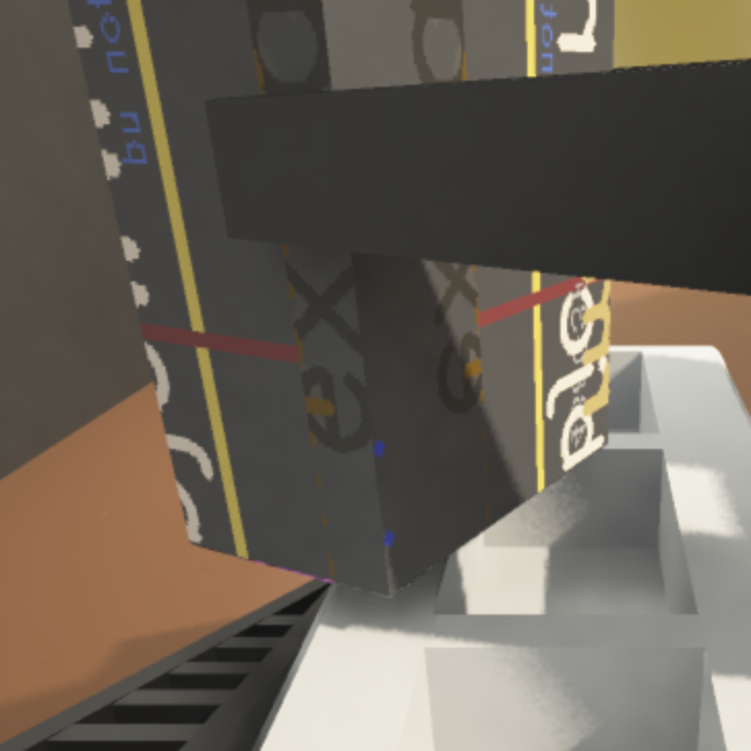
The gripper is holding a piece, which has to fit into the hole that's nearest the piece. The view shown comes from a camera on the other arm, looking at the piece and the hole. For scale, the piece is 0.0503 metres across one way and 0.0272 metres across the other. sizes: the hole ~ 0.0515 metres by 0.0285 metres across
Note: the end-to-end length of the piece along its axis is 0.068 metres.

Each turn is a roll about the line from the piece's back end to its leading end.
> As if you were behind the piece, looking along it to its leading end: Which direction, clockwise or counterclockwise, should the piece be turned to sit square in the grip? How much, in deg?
27 degrees counterclockwise

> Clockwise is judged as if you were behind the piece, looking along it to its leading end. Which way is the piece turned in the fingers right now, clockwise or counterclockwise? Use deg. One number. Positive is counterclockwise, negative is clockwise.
-27

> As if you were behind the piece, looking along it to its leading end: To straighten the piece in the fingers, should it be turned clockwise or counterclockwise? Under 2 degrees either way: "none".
counterclockwise
